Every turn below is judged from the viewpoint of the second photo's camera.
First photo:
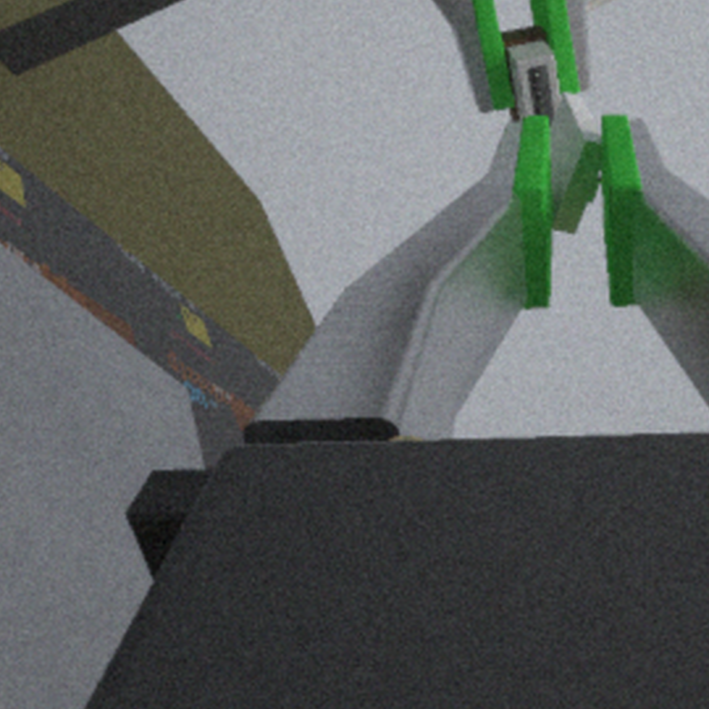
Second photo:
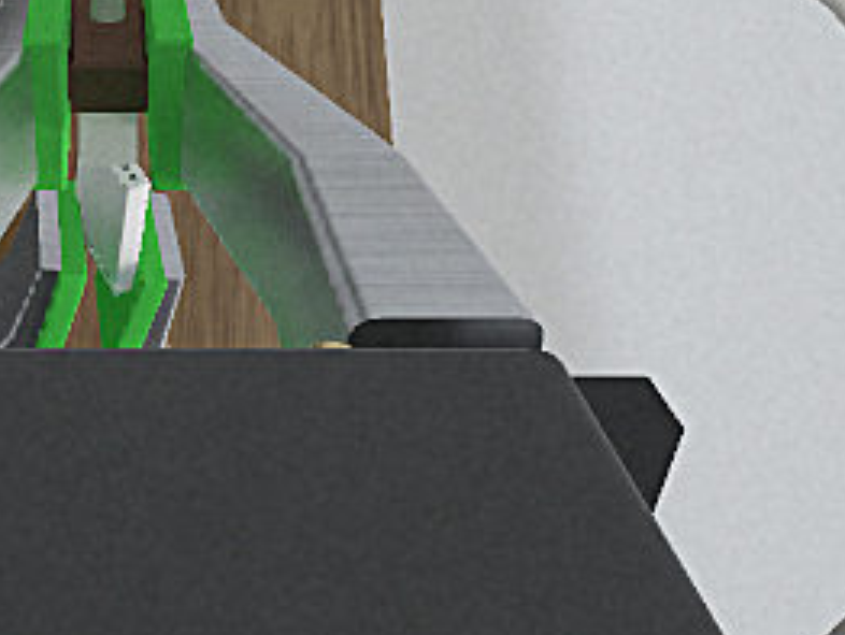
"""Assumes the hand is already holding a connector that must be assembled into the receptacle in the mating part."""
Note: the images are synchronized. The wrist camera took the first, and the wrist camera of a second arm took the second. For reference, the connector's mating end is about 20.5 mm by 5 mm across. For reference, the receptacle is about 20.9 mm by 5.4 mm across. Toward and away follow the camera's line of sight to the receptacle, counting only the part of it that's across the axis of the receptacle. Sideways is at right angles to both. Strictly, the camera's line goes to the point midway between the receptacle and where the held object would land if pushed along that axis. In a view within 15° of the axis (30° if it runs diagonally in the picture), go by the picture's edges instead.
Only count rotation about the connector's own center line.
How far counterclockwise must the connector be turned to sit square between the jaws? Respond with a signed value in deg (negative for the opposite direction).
-21

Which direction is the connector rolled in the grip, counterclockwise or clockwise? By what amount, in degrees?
Counterclockwise, 21°
